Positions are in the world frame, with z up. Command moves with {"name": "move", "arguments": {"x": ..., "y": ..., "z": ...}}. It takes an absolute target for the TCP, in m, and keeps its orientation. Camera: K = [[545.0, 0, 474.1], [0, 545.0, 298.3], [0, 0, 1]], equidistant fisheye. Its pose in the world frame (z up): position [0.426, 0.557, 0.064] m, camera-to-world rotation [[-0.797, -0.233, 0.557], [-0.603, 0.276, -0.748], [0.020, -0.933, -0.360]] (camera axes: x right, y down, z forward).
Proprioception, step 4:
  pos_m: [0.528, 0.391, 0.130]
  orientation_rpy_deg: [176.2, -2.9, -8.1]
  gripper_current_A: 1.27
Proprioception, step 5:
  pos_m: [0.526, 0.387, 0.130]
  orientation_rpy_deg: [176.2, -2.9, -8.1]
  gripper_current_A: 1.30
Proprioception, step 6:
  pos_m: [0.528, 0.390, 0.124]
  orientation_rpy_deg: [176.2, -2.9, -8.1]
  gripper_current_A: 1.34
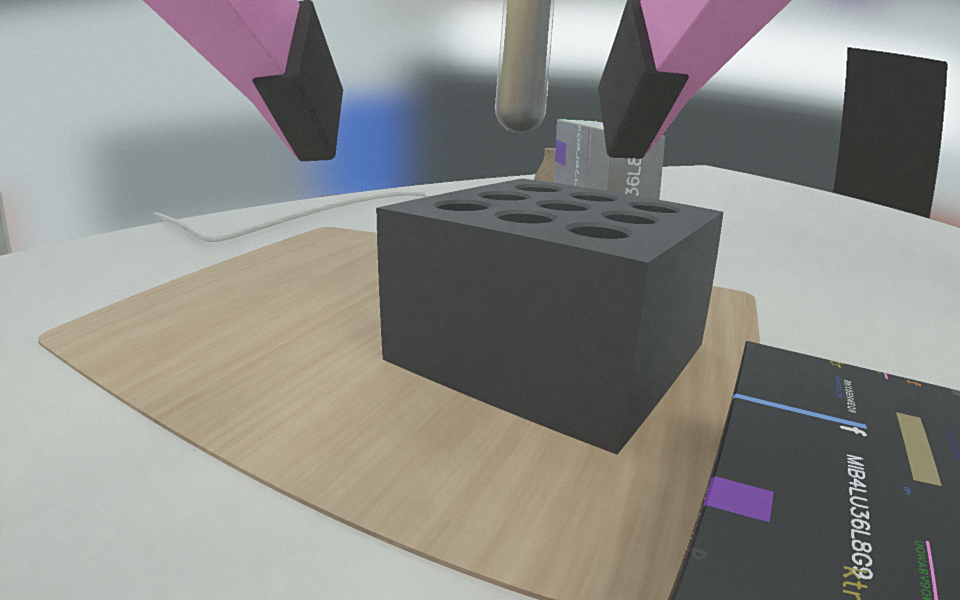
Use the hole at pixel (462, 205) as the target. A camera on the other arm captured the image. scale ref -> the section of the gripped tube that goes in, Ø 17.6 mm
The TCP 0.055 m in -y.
{"name": "move", "arguments": {"x": 0.528, "y": 0.335, "z": 0.124}}
